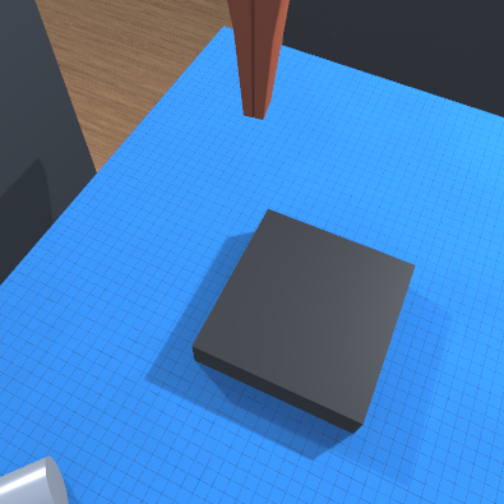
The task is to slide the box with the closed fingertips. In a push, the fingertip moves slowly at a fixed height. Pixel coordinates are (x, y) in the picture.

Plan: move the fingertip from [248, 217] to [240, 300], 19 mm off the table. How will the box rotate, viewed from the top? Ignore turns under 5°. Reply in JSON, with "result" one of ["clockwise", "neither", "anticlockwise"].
{"result": "anticlockwise"}
